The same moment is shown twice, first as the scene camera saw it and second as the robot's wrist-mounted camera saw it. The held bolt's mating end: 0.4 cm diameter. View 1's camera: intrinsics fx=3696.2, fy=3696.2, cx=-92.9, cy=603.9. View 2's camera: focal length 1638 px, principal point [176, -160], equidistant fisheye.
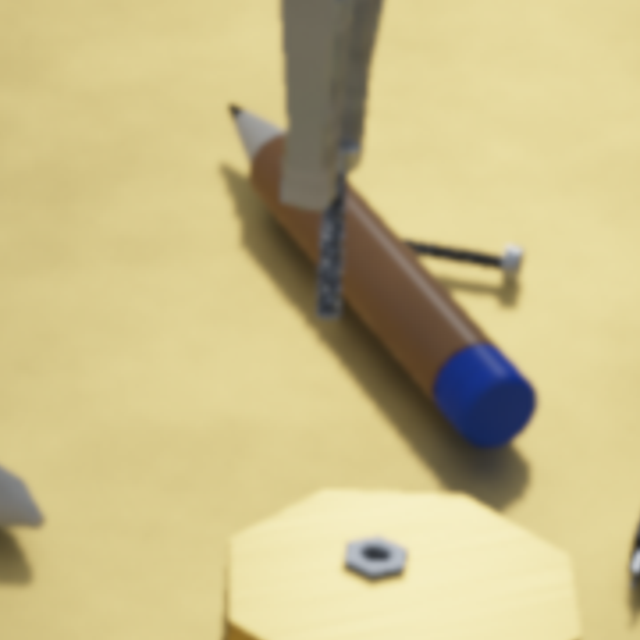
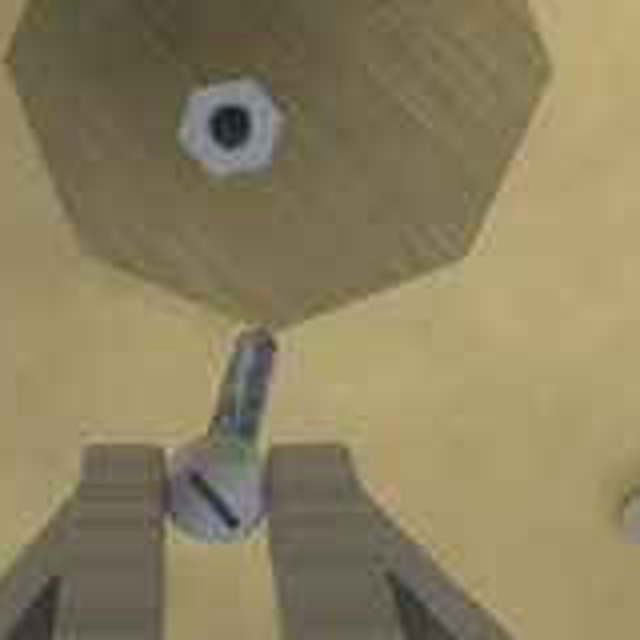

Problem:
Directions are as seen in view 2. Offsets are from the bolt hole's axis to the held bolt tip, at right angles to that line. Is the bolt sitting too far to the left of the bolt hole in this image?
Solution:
No
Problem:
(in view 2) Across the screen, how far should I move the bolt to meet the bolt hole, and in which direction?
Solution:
0.8 mm to the left
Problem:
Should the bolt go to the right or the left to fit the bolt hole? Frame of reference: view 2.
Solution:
It should go to the left.
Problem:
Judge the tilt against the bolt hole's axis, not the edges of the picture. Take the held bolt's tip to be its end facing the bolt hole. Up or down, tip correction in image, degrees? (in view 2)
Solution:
Down 4°
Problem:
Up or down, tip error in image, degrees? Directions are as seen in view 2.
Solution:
Up 4°
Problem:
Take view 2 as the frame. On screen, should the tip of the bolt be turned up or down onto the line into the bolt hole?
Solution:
down
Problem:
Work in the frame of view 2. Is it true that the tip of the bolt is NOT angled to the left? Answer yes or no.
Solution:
yes
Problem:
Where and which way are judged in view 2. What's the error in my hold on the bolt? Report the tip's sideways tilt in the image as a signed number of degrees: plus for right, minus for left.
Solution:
8°
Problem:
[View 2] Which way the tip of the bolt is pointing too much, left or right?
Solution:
It points too much to the right.
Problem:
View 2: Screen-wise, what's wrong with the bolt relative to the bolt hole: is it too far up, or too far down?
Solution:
It's too far down on the screen.
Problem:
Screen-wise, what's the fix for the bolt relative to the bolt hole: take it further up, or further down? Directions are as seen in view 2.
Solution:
Take it further up on the screen.
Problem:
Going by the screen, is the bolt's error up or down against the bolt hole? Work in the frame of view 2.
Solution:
The error is down on the screen.
